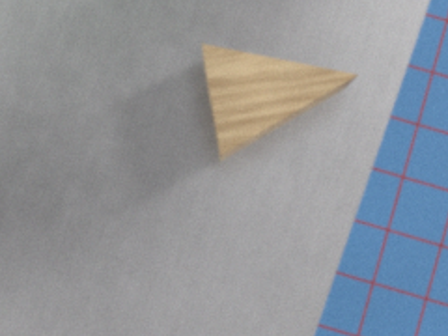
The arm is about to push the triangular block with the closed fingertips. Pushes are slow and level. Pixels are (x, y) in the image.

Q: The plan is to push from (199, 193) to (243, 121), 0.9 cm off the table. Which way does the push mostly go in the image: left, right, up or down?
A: up

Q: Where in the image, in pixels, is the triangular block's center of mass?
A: (258, 97)

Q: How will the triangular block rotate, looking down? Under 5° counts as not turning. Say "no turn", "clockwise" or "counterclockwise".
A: no turn
